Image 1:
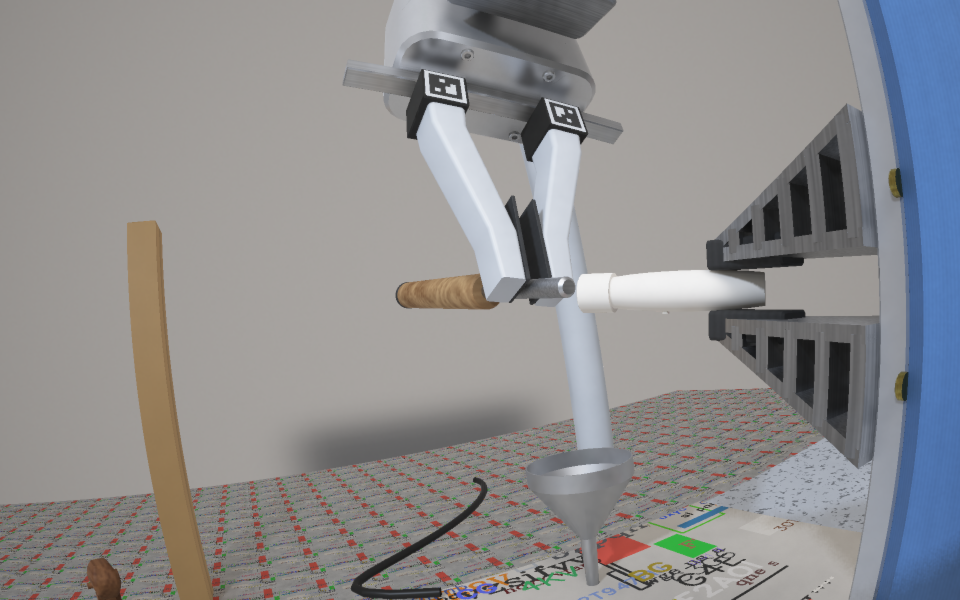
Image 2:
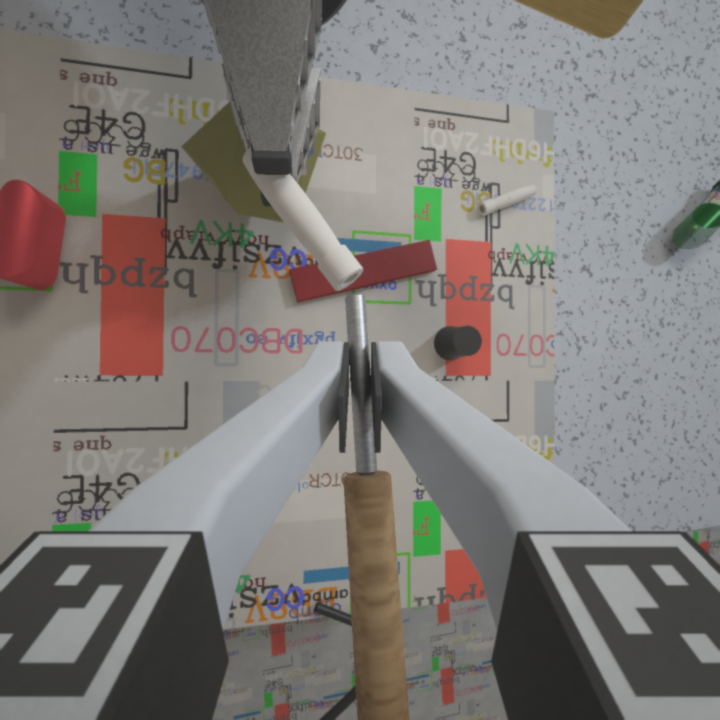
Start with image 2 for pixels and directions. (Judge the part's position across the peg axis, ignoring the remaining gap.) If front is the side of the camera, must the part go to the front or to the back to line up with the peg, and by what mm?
To the front, 1.7 mm.
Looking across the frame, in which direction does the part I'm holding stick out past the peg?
To the left.
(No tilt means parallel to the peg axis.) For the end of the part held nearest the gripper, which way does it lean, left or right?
left
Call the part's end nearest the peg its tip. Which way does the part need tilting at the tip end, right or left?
Left
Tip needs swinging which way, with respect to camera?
Toward the camera.
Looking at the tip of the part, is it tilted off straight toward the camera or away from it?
Away
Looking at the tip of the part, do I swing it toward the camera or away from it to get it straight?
Toward
